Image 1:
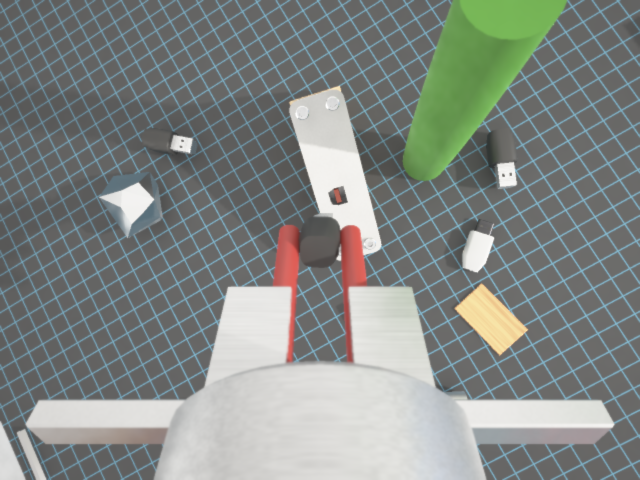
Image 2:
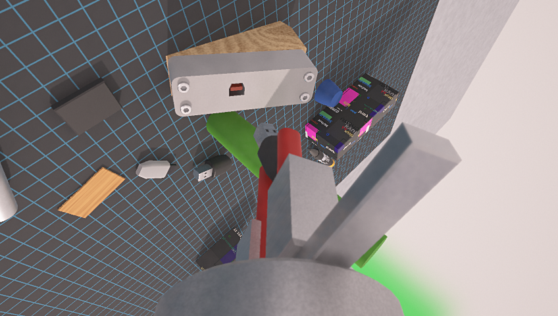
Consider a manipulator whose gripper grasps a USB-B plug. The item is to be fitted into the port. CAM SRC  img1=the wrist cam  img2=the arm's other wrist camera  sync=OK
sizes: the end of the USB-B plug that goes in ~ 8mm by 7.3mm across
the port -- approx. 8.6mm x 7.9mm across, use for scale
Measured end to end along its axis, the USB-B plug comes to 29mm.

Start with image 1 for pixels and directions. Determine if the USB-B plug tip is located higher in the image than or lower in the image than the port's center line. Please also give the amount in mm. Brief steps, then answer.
Tip at (323, 222), port at (337, 196)
Gap along the axis ≈ 40.4 mm
Pushed straight in, it lands at (322, 195)
Its miss has a component of 0.8 px up in the image
Scale that way ≈ 2.05 px/mm
Offset = 0.8 / 2.05 = 0.4 mm
So: higher, 0.4 mm

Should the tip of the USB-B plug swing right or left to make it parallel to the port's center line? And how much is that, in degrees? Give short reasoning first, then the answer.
Tip at (323, 222)
20 mm back along its center line: (319, 241)
If it were straight, that would be at (323, 242)
The difference has a component of 4.2 px left
At about 3.03 px/mm, that's 4.2 / 3.03 = 1.4 mm
Its back end leans asin(1.4 / 20) = 4° that way, so its tip points right
So: left, 4°

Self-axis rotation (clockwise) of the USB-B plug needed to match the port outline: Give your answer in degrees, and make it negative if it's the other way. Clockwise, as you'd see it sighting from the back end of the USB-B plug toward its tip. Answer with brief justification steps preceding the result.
Across its tip, its midline runs from (313, 222) to (333, 223)
Matched to the port, that would run from (314, 225) to (332, 220)
So it's rolled about 16° clockwise
So: -16

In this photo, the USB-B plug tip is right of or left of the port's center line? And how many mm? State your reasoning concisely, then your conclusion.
Tip at (323, 222), port at (337, 196)
Gap along the axis ≈ 40.4 mm
Pushed straight in, it lands at (322, 195)
Its miss has a component of 15.0 px left
Scale that way ≈ 2.11 px/mm
Offset = 15.0 / 2.11 = 7.1 mm
So: left, 7.1 mm
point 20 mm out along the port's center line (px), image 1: (339, 208)
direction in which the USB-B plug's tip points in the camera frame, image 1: [0.07, -0.35, 0.93]
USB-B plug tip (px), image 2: (263, 129)
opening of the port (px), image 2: (236, 89)
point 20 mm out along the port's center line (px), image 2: (246, 113)
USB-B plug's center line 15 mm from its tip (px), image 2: (275, 151)
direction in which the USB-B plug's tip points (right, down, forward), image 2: [-0.35, -0.67, 0.66]
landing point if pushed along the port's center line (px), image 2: (241, 78)

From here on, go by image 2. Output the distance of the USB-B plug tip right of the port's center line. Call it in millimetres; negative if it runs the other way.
+4.6

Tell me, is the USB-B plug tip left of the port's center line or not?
no
